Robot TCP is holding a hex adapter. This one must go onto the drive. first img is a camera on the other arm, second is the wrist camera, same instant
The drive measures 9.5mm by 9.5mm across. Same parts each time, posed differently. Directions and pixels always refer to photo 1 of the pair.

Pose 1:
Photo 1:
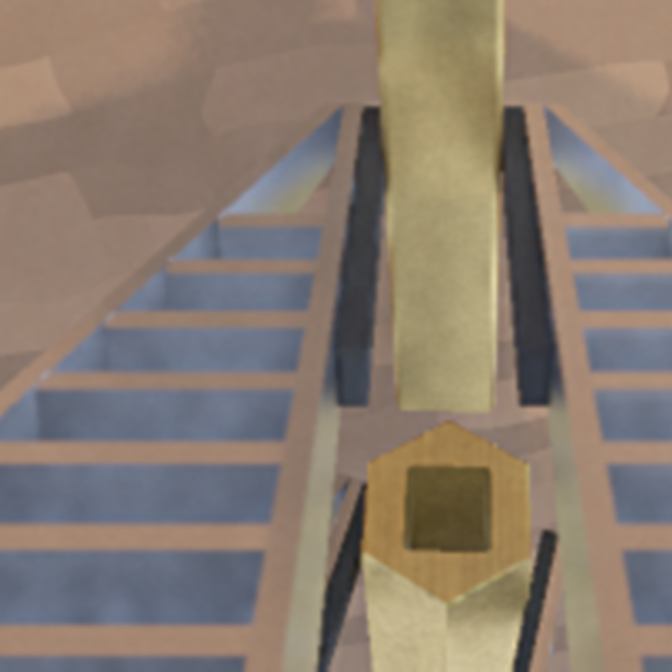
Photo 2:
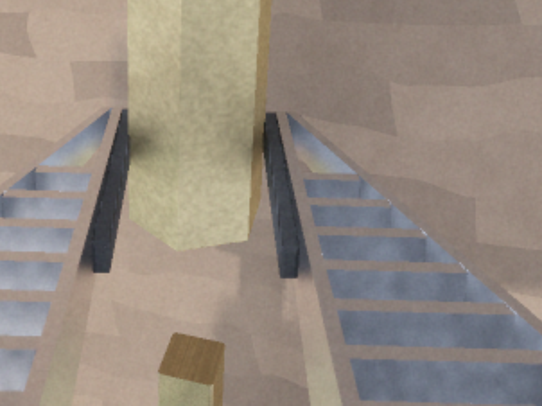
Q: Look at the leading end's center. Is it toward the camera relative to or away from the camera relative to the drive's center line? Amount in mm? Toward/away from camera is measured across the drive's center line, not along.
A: away, 0.1 mm

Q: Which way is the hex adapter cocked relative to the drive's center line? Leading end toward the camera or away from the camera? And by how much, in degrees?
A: 0°

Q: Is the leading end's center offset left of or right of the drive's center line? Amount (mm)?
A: 0.0 mm

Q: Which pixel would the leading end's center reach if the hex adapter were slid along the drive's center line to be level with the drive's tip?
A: [446, 365]

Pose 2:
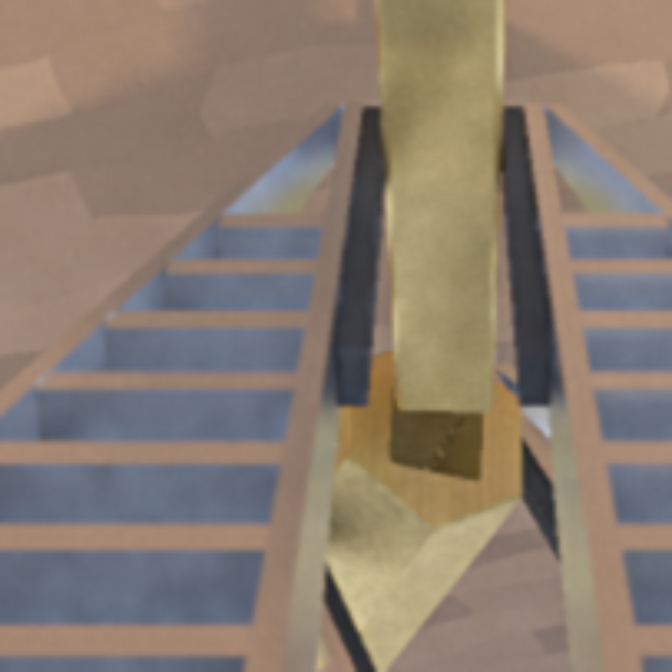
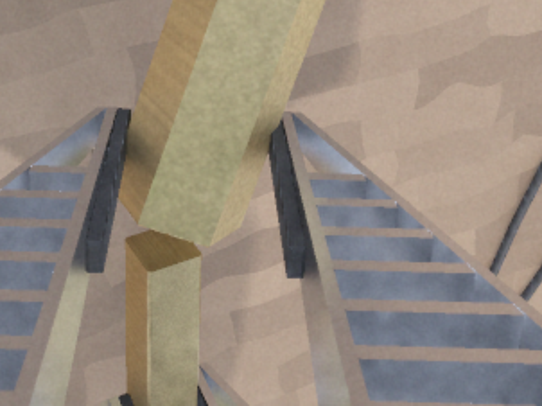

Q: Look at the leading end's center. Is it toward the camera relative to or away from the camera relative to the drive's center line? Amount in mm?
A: toward, 1.9 mm

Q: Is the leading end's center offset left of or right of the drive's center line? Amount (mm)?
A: left, 1.0 mm

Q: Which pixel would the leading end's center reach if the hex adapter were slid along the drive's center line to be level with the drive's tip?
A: [436, 384]
